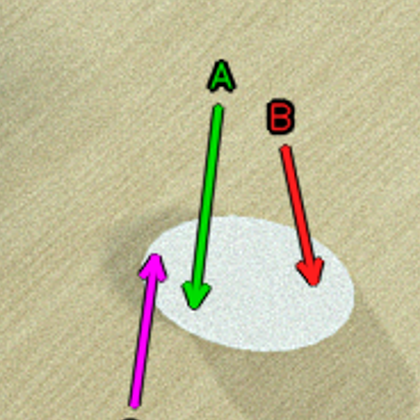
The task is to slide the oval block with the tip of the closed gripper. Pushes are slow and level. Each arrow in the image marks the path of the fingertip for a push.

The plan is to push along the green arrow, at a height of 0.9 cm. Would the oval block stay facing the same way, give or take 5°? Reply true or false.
false
